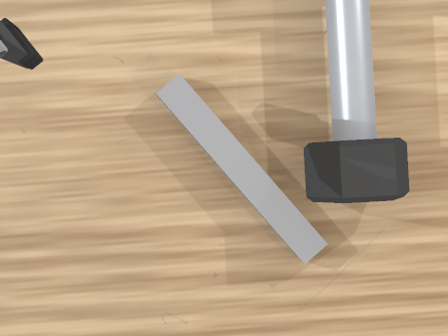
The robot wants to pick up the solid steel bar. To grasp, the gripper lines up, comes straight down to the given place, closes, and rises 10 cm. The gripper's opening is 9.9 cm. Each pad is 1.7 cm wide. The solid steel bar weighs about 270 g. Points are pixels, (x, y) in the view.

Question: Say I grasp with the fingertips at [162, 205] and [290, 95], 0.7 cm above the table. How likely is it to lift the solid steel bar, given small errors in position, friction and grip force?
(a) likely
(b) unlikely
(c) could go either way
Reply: a
